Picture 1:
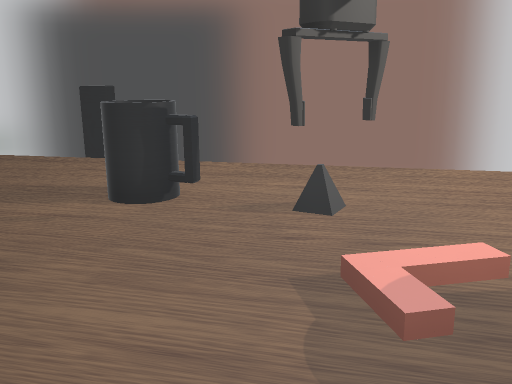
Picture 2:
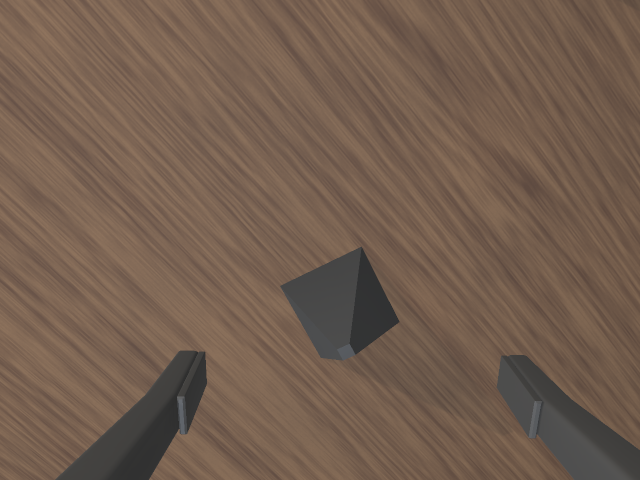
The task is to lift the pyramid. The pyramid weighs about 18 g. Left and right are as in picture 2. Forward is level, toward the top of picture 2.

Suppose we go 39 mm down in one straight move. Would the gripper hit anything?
No.
